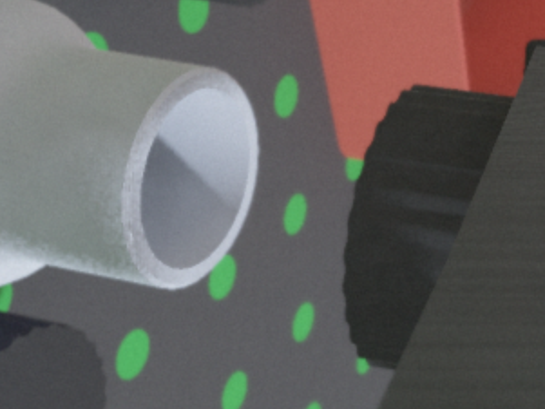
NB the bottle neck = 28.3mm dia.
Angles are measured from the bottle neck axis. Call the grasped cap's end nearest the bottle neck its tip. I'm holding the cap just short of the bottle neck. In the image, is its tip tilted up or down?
Down

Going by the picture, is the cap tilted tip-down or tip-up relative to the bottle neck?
tip-down

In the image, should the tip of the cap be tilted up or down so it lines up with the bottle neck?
up

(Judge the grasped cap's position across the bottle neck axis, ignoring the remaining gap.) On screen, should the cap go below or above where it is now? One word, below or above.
above

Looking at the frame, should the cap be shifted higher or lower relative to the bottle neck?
Higher

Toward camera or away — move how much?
0.7 mm toward the camera.

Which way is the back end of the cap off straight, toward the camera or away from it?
Away from the camera, by 3°.

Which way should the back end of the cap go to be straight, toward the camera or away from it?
Toward the camera, by 3°.

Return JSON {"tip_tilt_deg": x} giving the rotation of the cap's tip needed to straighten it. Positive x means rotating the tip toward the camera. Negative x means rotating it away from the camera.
{"tip_tilt_deg": -3}
